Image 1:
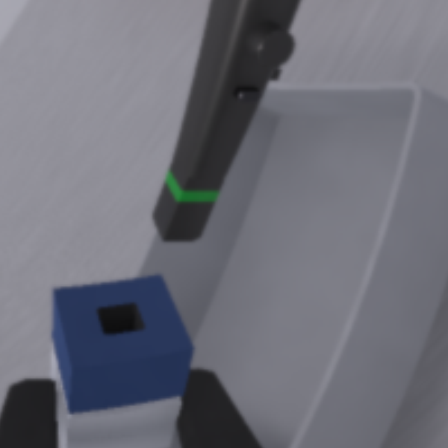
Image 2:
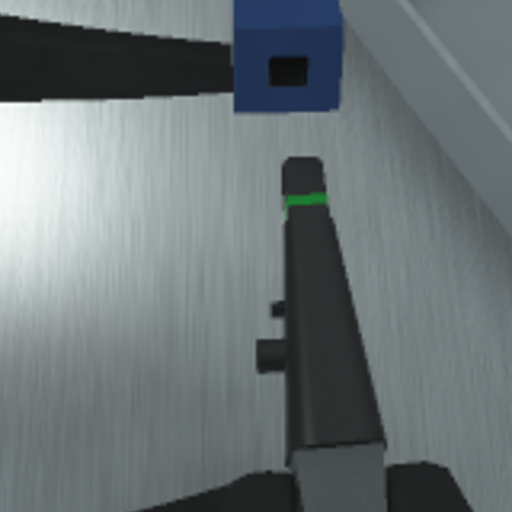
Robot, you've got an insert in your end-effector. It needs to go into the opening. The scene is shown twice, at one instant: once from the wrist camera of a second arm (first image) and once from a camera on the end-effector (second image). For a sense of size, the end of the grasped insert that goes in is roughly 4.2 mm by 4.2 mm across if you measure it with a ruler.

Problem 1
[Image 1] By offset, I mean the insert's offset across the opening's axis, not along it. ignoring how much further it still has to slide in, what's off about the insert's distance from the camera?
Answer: it's too far

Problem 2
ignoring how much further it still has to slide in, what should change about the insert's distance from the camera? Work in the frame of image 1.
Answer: make it closer

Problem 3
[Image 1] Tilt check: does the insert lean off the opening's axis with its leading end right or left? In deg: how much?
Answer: Left, 12°

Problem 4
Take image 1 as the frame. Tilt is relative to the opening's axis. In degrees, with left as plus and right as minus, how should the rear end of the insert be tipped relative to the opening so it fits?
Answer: +12°

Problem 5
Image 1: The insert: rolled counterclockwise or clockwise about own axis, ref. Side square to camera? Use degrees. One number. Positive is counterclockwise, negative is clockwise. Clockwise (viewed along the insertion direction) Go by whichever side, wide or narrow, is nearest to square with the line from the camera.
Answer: 30

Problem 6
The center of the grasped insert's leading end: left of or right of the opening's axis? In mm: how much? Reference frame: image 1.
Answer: Right, 4.3 mm

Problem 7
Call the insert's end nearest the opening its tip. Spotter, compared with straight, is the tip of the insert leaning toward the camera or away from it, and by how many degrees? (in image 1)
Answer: Toward the camera, 6°

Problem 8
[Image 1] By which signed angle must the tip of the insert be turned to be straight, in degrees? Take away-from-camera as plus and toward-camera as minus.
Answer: +6°
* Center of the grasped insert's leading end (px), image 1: (173, 232)
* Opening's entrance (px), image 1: (120, 318)
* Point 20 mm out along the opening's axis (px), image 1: (133, 183)
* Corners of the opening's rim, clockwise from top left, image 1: (95, 307), (136, 302), (146, 329), (103, 336)
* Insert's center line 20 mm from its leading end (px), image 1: (235, 61)
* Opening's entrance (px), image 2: (288, 71)
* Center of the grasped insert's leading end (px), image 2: (300, 165)
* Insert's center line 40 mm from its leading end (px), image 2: (341, 506)
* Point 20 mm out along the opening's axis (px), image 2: (302, 179)
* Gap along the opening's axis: 12.1 mm
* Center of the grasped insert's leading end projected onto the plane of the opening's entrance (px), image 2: (292, 103)
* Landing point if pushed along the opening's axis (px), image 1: (162, 308)
